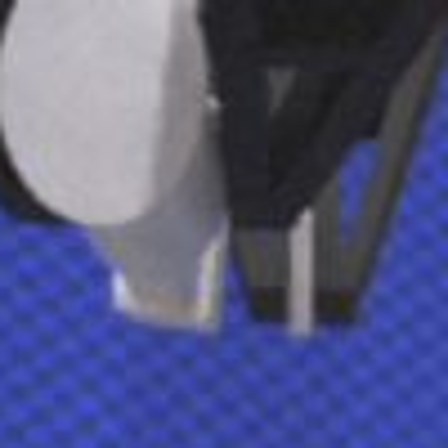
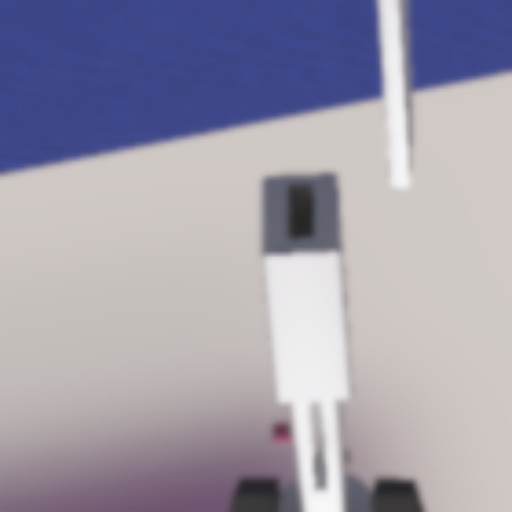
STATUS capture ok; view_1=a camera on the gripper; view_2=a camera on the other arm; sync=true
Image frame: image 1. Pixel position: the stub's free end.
[300, 277]
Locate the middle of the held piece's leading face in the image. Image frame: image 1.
[184, 228]
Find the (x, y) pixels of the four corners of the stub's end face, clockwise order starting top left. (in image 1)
[293, 217], [308, 217], [306, 336], [292, 335]
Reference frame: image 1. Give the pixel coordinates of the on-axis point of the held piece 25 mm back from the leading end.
[163, 193]
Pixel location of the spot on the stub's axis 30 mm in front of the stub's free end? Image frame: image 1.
[296, 297]
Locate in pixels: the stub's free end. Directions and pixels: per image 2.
[402, 159]
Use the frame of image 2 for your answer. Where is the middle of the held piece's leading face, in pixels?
[300, 210]
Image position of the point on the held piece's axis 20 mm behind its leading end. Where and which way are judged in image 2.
[315, 386]
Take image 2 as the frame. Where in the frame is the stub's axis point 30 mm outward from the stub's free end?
[416, 397]
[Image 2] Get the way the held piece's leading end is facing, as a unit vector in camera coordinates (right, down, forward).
[0.00, -0.78, -0.63]
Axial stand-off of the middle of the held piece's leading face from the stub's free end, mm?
3 mm
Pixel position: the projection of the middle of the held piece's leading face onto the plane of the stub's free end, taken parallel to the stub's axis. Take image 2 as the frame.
[297, 181]
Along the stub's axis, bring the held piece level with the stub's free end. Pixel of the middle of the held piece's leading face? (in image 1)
[186, 227]
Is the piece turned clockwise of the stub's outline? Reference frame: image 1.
Yes.
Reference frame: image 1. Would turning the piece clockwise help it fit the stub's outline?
No.
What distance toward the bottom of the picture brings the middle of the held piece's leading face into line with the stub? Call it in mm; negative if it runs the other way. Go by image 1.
+4
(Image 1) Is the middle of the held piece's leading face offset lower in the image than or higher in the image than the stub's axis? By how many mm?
4 mm higher
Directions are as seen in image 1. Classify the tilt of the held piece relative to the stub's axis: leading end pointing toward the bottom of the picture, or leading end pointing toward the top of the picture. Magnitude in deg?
7 degrees down
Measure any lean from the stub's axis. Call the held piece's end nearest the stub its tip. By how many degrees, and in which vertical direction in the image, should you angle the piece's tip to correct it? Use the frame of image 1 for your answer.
7° up
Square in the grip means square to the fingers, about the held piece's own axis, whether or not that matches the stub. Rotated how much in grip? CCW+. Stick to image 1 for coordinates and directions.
-6°
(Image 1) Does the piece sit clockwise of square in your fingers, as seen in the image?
Yes
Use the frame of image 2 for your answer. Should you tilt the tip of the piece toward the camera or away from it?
toward
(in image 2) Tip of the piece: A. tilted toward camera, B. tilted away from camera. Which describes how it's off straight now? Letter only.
B
